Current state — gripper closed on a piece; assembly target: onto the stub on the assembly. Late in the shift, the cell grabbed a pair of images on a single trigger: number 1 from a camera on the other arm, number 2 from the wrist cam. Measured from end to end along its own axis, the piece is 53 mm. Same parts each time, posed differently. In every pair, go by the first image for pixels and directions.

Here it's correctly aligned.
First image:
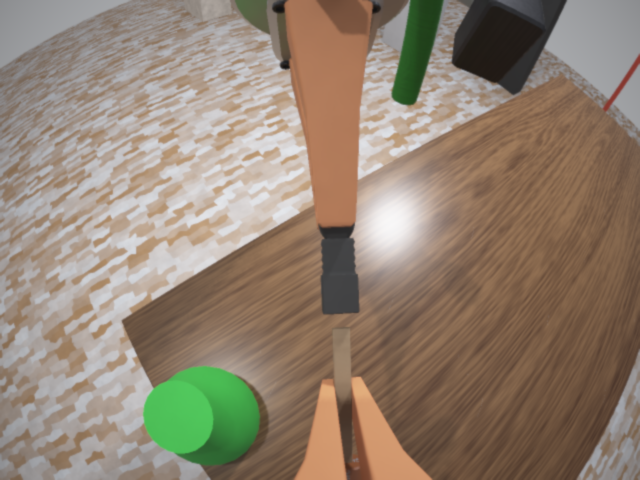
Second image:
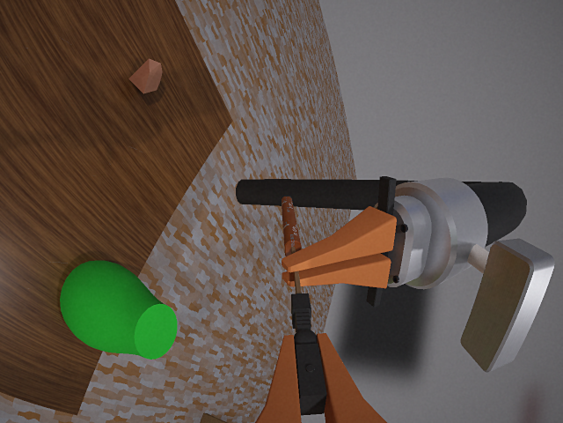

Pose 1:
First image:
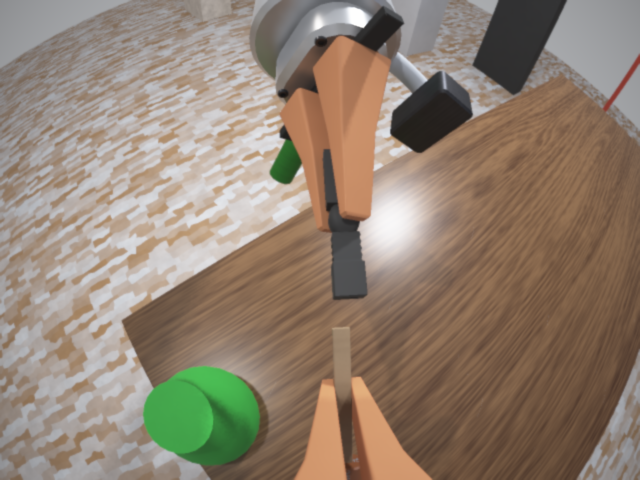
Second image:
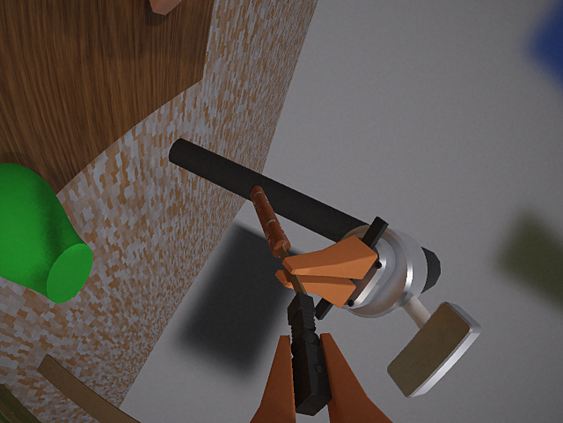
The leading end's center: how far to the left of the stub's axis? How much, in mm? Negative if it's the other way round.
-3.1
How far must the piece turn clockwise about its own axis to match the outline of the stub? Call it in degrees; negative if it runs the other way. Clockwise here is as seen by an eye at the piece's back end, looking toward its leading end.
+1
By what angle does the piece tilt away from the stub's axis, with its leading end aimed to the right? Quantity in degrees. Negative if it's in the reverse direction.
+2
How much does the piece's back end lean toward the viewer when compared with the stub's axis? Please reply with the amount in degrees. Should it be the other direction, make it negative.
-14
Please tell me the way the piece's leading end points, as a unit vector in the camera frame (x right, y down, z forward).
[0.05, 0.95, -0.31]
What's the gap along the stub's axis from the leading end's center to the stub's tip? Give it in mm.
8.0 mm
